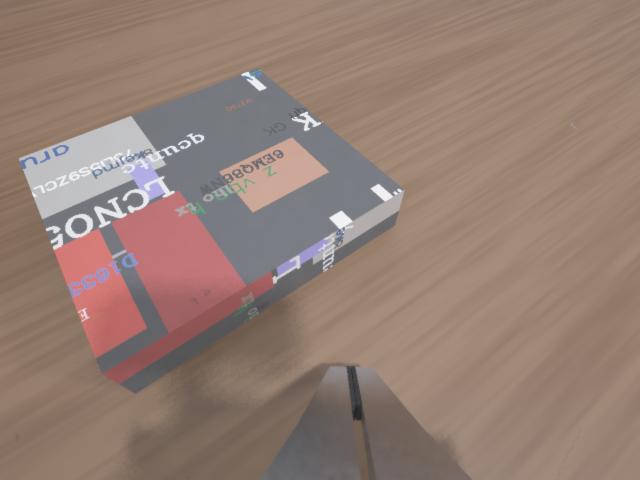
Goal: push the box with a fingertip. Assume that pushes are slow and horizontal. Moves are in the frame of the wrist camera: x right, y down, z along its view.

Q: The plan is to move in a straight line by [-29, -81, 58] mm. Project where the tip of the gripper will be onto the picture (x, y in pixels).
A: [289, 187]

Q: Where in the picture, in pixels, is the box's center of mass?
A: [211, 192]

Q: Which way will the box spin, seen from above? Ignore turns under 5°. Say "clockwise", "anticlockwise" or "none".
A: anticlockwise
